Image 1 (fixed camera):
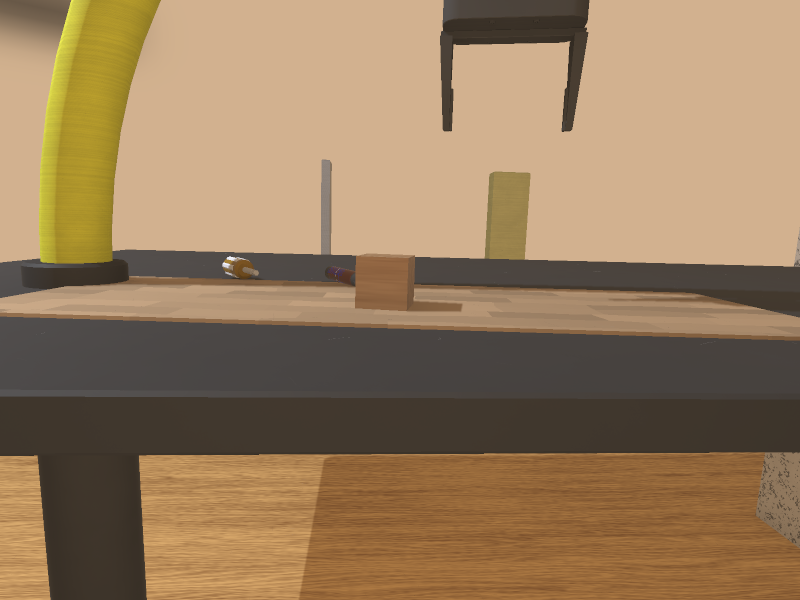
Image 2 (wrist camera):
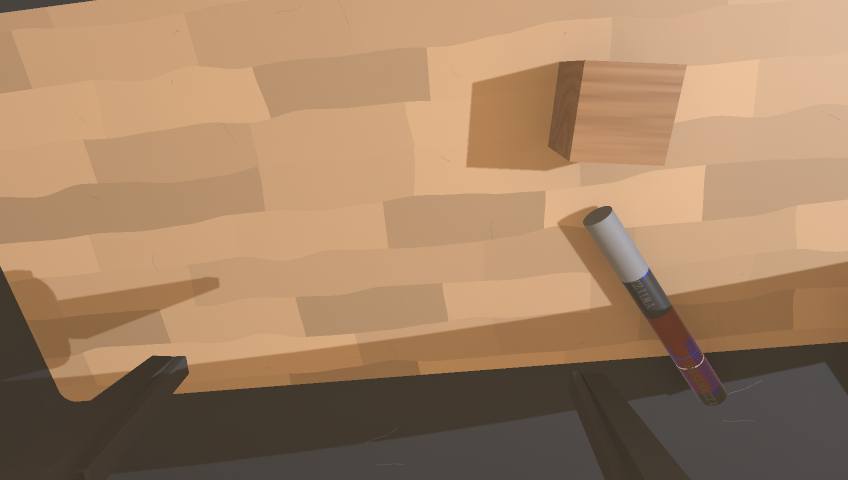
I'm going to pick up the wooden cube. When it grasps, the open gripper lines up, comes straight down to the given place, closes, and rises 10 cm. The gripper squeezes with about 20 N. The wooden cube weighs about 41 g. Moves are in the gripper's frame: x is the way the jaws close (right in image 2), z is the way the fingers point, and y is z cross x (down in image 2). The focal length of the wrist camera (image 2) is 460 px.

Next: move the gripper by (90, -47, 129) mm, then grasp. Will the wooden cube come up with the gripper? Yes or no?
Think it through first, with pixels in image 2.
Open fingertips: (504, 120) and (702, 127)
Their height above the table: 18 mm
Way in: clear.
The fingers overlap it by 22 mm from their tips.
Width at the pads: 40 mm
Once gripped, the pads press on it head-on.
Weight: about 41 g
Center of mass: (608, 110), 6 mm horizontally from the middle of where it's gripped
The pads can hold that.
Answer: Yes
